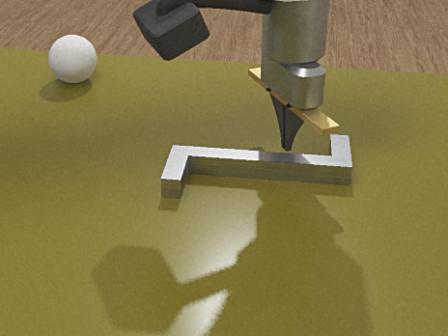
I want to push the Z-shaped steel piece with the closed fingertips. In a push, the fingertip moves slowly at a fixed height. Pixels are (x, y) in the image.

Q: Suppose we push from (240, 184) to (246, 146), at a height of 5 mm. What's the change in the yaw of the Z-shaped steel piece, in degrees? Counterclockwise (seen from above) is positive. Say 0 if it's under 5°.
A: -33
